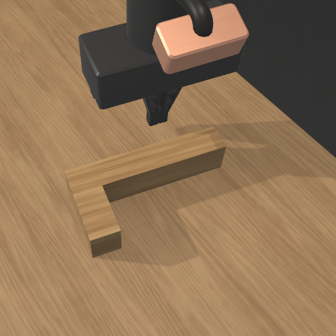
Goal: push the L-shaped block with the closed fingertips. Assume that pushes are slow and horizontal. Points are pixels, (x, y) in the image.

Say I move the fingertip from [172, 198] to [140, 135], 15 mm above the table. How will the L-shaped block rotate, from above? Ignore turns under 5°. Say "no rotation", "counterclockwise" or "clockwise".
counterclockwise
